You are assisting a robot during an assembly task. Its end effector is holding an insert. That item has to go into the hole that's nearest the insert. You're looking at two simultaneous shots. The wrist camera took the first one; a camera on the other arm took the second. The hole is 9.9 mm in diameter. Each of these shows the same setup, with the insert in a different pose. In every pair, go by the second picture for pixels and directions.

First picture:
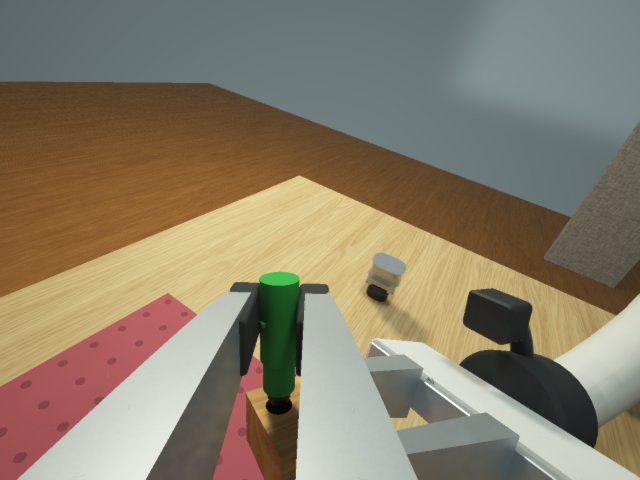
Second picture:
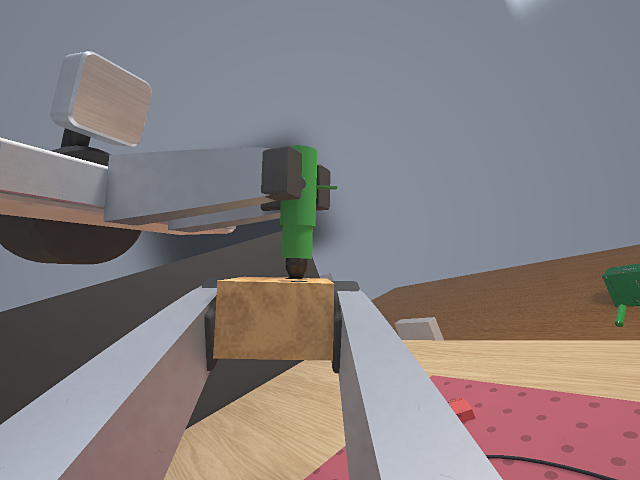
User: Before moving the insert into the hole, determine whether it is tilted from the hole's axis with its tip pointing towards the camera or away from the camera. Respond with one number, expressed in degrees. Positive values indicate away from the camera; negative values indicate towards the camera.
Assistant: 0
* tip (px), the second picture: (296,278)
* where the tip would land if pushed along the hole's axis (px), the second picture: (296,278)
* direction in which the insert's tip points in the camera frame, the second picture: [-0.02, 0.99, -0.10]
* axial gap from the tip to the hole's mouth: 0.2 mm

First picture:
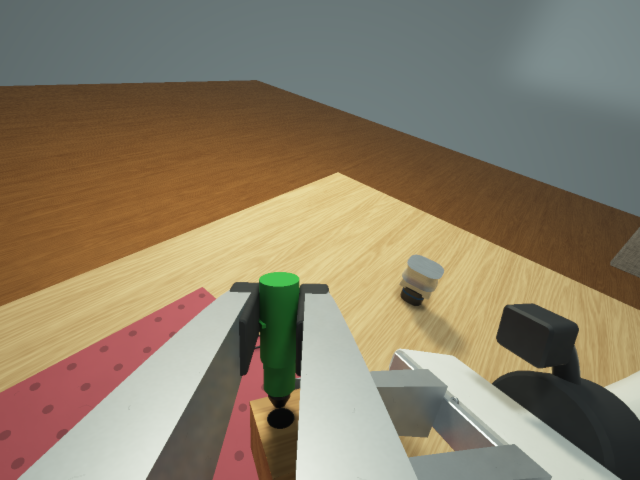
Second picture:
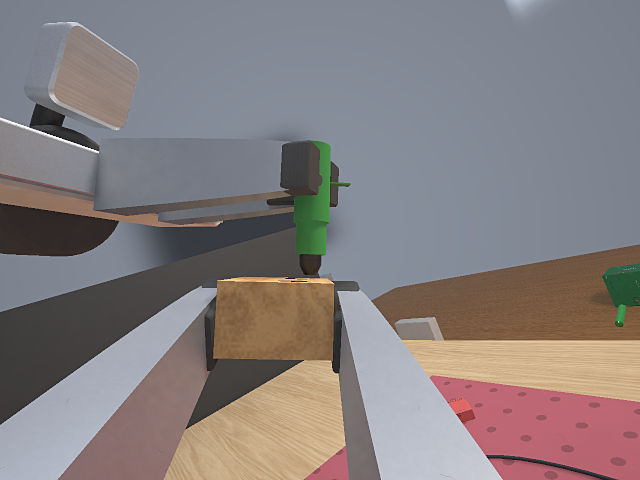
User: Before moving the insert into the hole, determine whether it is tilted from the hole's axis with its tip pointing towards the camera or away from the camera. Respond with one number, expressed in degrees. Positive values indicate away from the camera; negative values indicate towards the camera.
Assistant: 0
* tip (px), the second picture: (310,274)
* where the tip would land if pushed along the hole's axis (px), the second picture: (309,279)
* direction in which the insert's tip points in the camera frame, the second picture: [-0.02, 0.99, -0.10]
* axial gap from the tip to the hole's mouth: 1.7 mm

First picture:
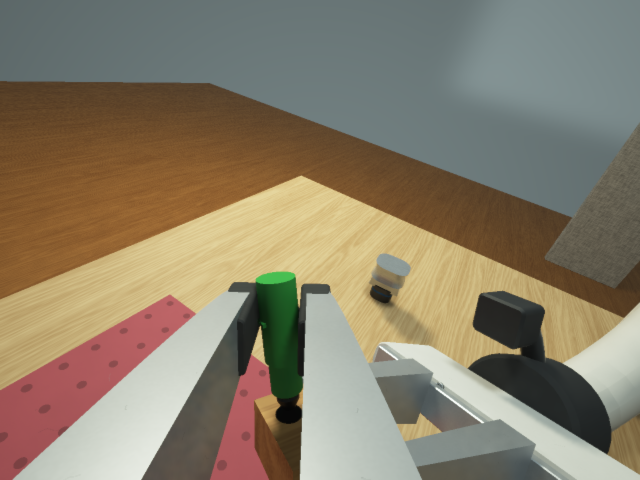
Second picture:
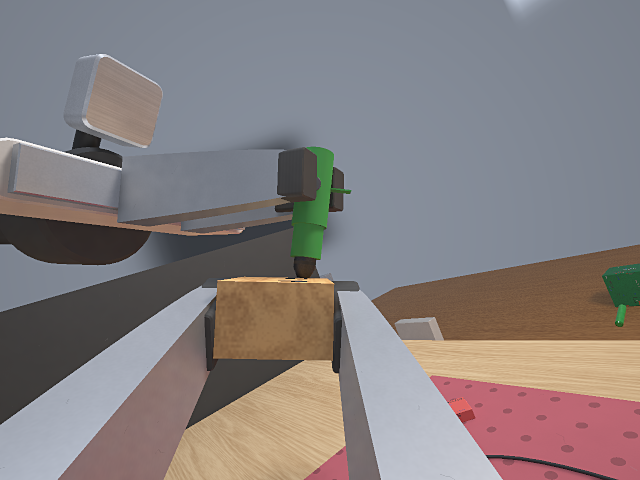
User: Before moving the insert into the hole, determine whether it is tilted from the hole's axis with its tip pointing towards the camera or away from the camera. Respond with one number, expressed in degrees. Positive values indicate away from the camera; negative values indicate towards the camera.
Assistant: -4
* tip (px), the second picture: (303,277)
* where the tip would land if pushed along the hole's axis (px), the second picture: (303,279)
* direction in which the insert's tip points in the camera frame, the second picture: [-0.11, 0.98, -0.18]
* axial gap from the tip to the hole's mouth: 0.4 mm
